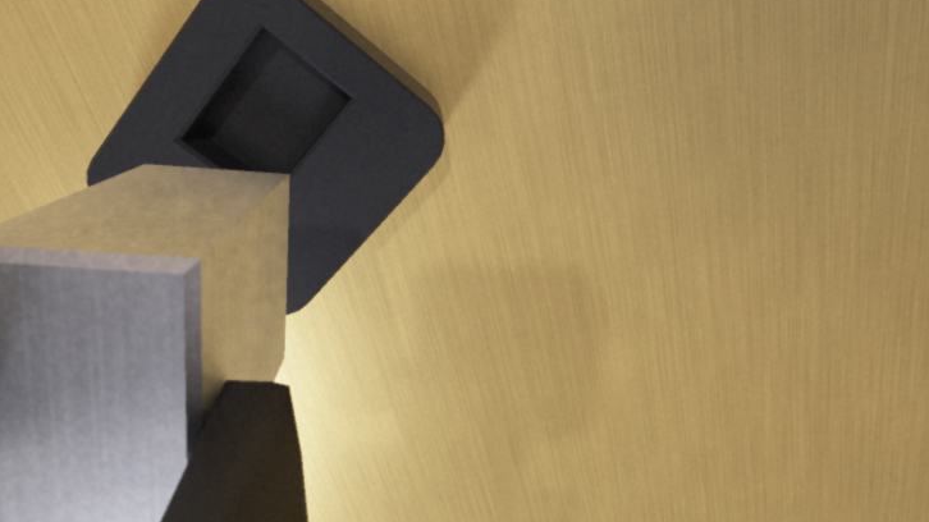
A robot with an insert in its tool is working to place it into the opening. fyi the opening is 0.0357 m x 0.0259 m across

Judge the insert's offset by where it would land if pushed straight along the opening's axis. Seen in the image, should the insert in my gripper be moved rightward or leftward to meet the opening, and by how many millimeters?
Leftward, 3 mm
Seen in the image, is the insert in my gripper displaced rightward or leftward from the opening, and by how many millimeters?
Rightward, 3 mm
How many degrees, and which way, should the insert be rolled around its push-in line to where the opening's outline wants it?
36.0° clockwise.
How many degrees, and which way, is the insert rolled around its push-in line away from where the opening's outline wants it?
36.0° counterclockwise.
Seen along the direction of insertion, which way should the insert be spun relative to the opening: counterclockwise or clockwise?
It should be spun clockwise.
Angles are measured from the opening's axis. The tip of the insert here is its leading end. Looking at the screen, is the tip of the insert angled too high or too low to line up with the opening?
Too low
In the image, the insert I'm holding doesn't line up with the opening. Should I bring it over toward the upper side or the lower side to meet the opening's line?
upper
